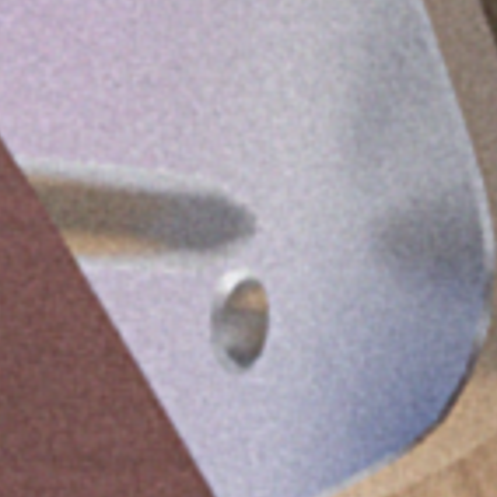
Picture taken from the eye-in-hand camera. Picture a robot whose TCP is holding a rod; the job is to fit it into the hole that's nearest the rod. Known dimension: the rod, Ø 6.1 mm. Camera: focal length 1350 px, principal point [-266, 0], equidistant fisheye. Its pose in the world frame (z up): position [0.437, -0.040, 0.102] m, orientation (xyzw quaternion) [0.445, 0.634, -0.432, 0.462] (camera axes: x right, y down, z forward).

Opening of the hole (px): [238, 321]
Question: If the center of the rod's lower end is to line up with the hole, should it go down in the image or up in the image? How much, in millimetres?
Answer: 6 mm down
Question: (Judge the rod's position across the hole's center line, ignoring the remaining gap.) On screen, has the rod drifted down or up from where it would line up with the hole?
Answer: Up
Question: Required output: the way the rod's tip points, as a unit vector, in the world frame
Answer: [0.00, 0.00, -1.00]
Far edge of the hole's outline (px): [214, 318]
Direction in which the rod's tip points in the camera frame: [0.97, 0.14, 0.20]
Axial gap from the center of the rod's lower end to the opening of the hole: 6 mm
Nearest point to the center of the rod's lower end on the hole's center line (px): [165, 318]
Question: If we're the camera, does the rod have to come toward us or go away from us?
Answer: away from us
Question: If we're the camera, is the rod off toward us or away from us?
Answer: toward us
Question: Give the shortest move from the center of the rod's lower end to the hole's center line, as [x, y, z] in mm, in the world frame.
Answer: [8.9, -5.6, 0.0]
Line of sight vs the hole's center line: 55.8°
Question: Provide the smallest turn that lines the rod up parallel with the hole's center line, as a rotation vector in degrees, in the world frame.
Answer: [0, 0, 0]
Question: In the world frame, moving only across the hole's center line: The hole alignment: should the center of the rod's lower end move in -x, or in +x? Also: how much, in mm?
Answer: 9 mm +x
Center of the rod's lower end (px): [242, 227]
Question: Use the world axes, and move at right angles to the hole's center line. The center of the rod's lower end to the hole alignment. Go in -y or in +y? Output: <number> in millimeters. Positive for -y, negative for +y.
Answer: 6
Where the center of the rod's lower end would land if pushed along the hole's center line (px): [318, 233]
